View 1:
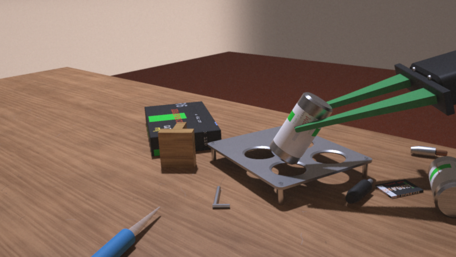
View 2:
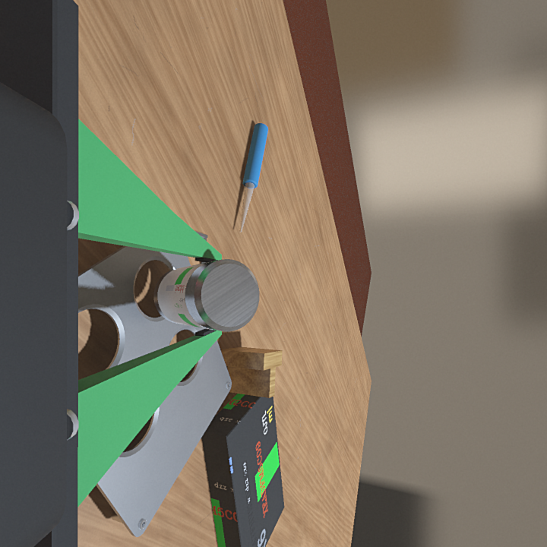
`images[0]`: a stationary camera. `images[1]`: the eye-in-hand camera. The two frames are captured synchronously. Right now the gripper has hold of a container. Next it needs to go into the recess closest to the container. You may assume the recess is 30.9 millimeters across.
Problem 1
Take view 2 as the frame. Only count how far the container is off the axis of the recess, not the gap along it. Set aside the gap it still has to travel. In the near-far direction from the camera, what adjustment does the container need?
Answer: Move it nearer the camera.

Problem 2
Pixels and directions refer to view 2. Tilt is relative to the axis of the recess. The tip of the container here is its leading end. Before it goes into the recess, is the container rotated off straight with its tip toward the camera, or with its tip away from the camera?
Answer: It's rotated with its tip away from the camera.

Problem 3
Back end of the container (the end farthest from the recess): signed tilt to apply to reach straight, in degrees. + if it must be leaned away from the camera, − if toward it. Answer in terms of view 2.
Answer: 32.2°

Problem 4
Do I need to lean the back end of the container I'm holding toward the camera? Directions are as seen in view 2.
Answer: No.

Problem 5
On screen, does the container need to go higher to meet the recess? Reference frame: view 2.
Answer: Yes
